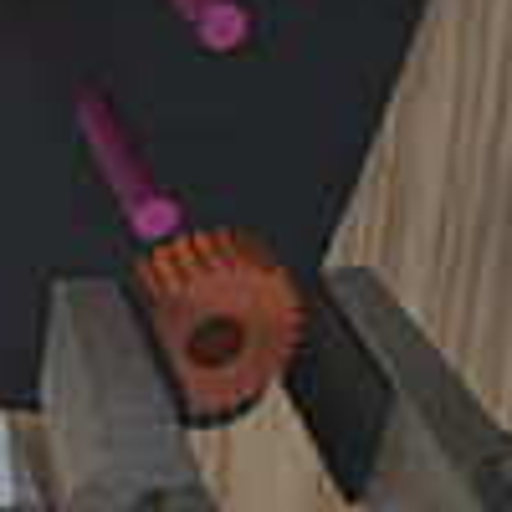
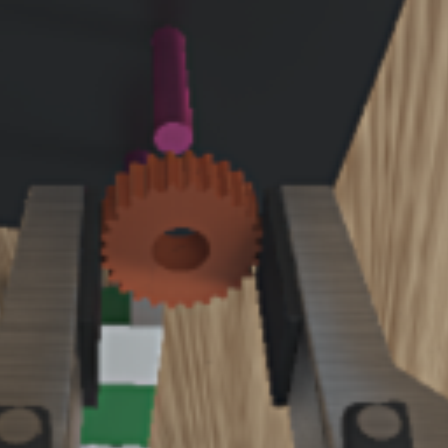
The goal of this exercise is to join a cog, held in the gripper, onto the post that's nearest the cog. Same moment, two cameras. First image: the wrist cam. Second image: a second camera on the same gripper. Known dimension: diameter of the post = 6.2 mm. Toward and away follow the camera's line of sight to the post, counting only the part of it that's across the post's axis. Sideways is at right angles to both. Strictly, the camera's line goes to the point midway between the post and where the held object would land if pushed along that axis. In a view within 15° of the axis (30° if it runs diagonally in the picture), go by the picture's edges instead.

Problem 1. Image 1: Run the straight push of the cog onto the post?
Yes. It's lined up and straight, so slide it straight on.
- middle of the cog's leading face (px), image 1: (198, 306)
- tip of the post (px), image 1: (155, 218)
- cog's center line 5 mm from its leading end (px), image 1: (210, 329)
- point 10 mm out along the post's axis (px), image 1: (176, 257)
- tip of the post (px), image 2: (173, 138)
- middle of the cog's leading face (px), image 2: (179, 215)
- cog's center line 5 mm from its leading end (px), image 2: (180, 237)
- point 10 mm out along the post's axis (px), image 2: (175, 175)
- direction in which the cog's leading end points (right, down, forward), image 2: [0.00, -0.63, 0.78]
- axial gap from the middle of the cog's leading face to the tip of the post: 20.5 mm
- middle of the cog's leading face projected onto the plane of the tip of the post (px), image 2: (174, 135)
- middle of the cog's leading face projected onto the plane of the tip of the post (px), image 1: (154, 222)
